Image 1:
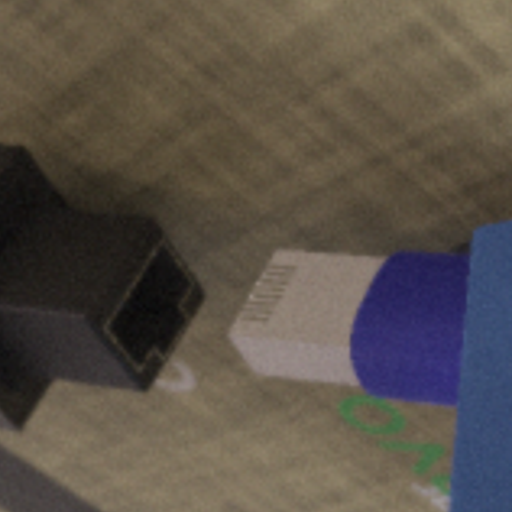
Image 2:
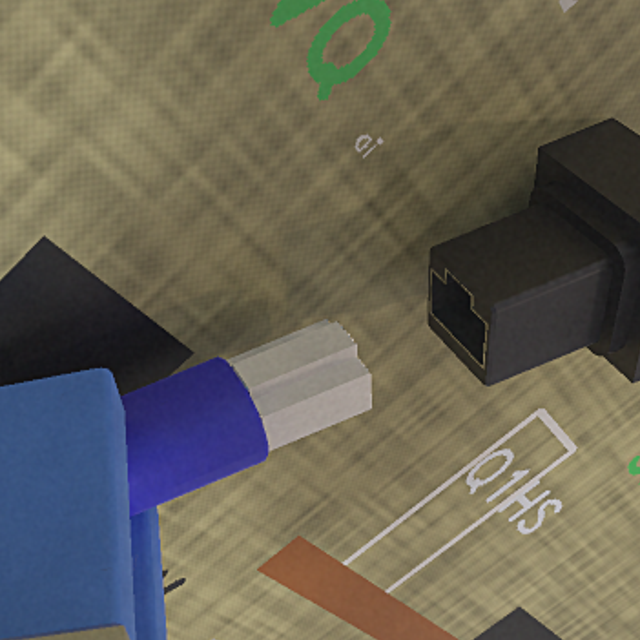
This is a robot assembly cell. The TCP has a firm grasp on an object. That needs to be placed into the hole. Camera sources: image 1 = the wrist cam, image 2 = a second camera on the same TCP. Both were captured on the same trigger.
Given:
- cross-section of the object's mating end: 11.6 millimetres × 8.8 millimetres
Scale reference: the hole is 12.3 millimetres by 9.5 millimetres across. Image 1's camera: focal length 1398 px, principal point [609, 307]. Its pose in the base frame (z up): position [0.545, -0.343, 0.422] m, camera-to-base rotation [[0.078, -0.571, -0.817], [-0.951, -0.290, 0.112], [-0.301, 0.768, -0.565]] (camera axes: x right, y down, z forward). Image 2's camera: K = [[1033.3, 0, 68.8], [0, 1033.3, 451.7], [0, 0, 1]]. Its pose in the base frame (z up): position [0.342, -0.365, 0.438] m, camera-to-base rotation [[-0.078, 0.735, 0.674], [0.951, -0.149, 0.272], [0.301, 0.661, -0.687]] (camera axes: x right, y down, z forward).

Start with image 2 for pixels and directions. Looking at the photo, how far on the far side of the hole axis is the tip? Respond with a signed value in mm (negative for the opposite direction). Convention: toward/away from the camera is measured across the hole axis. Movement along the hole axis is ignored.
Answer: +1
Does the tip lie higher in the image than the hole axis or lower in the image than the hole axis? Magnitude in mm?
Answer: 0 mm
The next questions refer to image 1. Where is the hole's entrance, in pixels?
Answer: [150, 305]
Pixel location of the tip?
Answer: [264, 311]
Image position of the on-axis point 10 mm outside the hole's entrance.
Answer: [225, 313]
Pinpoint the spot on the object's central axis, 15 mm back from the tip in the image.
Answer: [386, 322]
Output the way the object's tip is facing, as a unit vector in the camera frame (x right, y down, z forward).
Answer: [-0.92, -0.08, 0.37]
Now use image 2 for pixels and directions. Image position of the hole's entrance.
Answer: [457, 317]
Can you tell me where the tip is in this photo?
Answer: [350, 362]
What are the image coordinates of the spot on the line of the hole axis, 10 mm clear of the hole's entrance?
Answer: [387, 346]
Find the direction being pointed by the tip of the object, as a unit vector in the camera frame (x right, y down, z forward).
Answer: [0.92, -0.38, 0.03]
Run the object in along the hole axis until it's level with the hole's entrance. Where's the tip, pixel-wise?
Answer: [455, 319]
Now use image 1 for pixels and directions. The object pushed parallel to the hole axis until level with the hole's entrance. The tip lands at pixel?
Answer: [149, 298]
